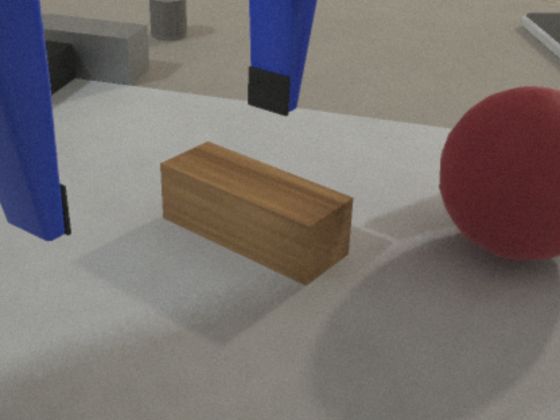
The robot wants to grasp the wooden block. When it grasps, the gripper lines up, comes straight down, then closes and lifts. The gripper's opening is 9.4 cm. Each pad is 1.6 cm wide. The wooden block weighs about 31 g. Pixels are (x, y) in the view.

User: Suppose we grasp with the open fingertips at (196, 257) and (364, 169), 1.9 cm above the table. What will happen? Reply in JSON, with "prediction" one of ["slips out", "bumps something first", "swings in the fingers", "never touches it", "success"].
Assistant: {"prediction": "success"}
